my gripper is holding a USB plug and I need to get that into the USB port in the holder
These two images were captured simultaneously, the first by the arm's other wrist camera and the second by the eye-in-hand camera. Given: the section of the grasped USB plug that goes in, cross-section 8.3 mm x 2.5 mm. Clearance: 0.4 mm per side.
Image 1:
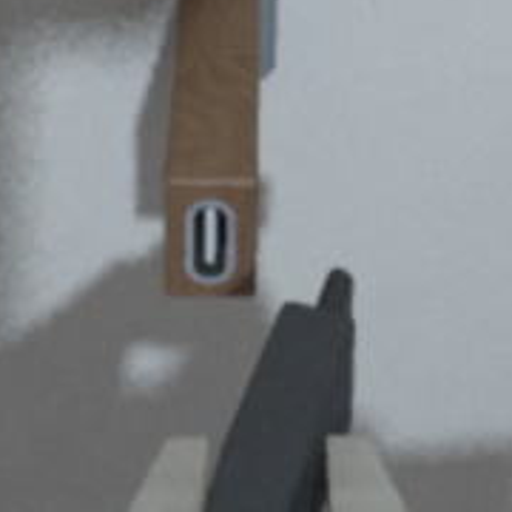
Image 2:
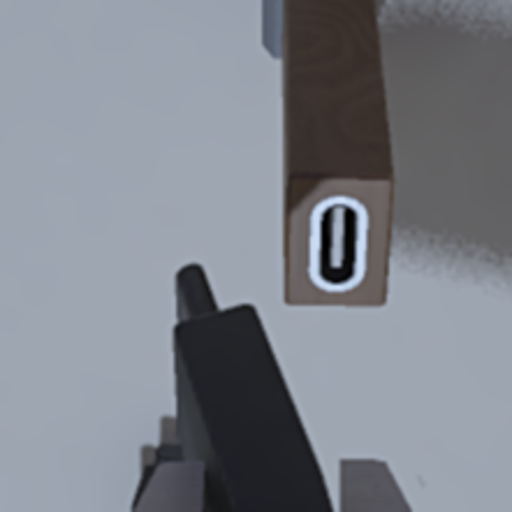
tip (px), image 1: (340, 301)
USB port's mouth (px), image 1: (210, 242)
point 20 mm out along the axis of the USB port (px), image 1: (200, 419)
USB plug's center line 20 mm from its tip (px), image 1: (273, 482)
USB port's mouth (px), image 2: (338, 244)
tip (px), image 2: (190, 299)
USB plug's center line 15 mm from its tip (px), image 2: (245, 452)
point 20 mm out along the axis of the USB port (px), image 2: (348, 445)
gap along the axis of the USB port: 7 mm
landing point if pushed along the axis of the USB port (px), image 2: (194, 239)
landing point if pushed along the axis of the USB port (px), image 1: (337, 247)
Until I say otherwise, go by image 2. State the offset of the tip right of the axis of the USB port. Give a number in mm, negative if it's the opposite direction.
-12
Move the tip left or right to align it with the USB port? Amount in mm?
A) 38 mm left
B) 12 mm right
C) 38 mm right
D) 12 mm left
B
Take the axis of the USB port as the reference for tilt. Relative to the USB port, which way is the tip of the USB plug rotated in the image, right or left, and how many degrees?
Left, 18.4 degrees
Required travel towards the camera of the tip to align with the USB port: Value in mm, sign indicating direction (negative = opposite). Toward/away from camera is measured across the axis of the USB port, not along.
-1
